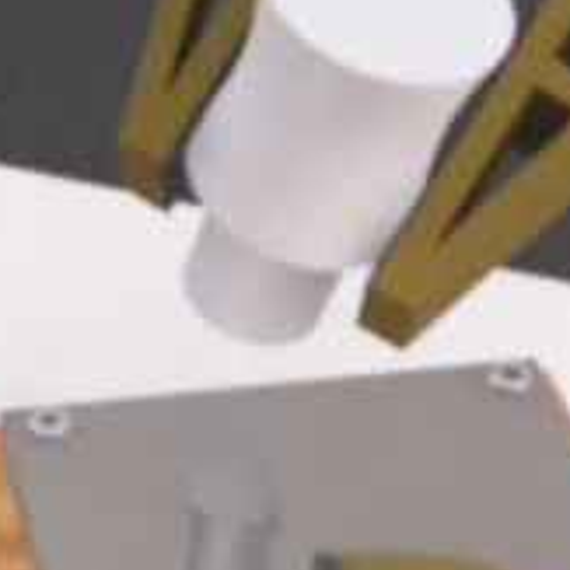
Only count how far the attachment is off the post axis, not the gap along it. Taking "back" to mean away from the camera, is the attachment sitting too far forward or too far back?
too far back
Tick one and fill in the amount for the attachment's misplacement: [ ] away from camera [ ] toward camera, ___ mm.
Away from camera, 13.1 mm
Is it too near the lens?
No
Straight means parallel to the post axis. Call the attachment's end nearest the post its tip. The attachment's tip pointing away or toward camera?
away
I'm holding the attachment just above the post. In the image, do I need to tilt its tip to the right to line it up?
Yes
